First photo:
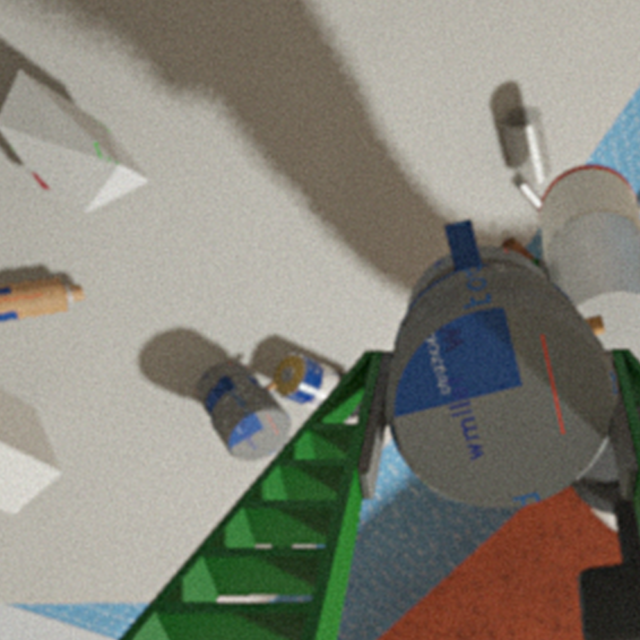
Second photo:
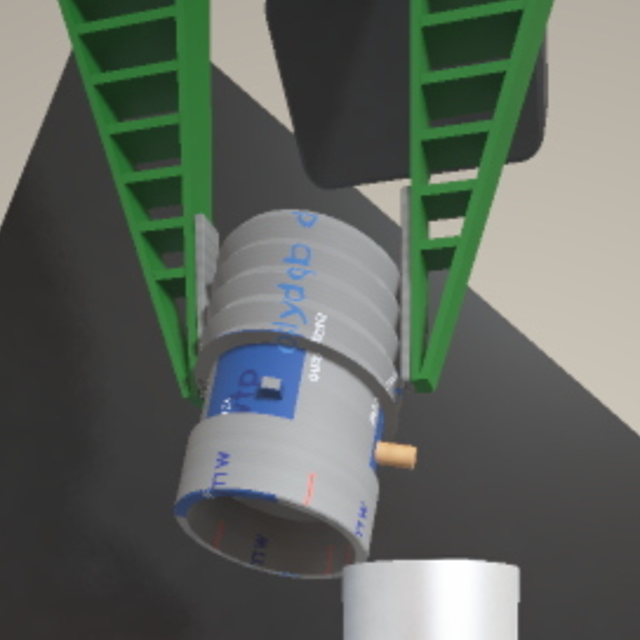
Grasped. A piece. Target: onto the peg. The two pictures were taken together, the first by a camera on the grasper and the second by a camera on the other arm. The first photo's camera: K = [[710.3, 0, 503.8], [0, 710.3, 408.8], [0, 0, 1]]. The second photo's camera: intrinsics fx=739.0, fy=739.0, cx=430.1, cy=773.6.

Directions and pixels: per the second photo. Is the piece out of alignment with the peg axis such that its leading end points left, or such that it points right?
Left

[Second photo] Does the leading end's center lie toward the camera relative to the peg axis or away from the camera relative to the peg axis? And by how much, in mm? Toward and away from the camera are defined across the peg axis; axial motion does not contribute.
Away, 18.2 mm

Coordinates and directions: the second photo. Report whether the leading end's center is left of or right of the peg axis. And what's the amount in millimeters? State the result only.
Left, 24.5 mm

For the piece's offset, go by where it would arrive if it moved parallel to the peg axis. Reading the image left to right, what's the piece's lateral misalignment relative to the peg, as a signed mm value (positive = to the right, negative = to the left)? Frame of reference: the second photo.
-24.5 mm

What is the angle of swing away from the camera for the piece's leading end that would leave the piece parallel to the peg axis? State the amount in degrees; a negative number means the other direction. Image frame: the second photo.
+16

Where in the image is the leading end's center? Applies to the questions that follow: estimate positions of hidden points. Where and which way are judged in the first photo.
(483, 323)

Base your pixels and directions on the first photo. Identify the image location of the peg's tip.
(615, 342)

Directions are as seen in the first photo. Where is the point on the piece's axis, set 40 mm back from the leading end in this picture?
(500, 397)

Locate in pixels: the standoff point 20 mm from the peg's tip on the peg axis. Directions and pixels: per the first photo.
(627, 401)

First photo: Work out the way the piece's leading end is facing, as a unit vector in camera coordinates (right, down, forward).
[-0.10, -0.39, 0.91]

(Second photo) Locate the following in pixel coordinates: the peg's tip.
(430, 569)

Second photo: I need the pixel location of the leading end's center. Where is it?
(272, 540)

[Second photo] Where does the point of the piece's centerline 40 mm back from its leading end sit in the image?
(313, 323)

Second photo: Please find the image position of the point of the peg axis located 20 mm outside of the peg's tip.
(430, 425)

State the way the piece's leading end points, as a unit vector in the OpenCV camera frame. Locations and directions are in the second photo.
[-0.15, 0.98, -0.13]

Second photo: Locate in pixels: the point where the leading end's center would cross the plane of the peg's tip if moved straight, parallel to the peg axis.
(274, 579)

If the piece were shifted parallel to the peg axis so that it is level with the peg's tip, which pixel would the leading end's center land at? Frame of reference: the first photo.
(483, 306)
